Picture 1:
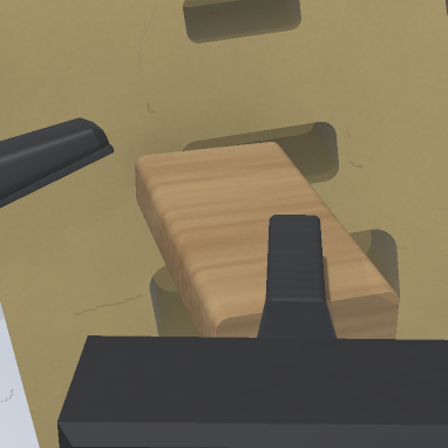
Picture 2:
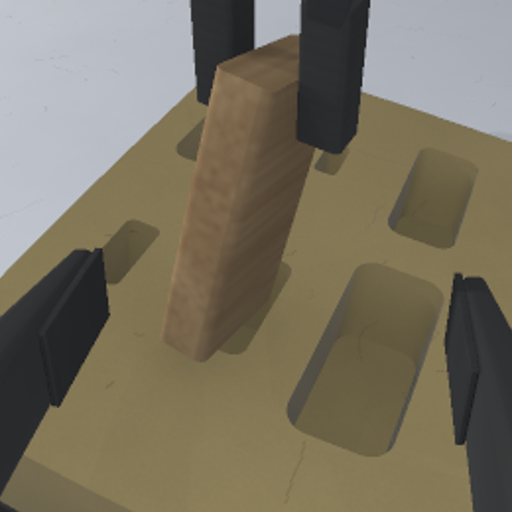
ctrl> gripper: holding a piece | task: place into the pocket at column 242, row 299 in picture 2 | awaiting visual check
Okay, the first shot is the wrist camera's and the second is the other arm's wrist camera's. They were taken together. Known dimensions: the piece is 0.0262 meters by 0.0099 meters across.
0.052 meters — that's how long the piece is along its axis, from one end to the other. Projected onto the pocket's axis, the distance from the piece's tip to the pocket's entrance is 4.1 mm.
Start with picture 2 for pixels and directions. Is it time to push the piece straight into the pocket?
No. Tilt the piece's back end 6° to the left and 7° toward the viewer, pivoting on its tip. Roll it 7° anticlockwise, as seen from its back end. Move the piece 4.4 mm to the right and 8.8 mm away from the viewer. Then push it straight in.
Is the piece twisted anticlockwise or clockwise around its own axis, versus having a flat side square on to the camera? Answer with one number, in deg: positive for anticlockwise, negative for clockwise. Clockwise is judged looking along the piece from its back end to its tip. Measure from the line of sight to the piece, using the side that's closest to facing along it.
-23
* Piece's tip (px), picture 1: (209, 173)
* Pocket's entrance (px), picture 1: (261, 161)
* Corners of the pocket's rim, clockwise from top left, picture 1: (179, 143), (335, 119), (340, 179), (189, 203)
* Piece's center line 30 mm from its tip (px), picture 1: (260, 256)
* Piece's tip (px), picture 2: (217, 315)
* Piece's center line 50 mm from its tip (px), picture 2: (282, 71)
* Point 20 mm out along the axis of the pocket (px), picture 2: (252, 224)
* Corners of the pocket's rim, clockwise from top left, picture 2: (244, 246), (295, 266), (240, 359), (183, 335)
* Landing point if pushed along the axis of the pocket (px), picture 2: (216, 329)
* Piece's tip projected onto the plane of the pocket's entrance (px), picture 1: (207, 164)
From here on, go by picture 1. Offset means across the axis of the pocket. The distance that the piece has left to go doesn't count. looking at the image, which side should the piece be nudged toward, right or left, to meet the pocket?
right
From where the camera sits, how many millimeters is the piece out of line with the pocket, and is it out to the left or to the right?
9.5 mm, to the left
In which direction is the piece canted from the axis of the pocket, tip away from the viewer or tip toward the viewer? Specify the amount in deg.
Toward, 5°
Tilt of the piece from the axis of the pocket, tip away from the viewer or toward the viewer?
Toward
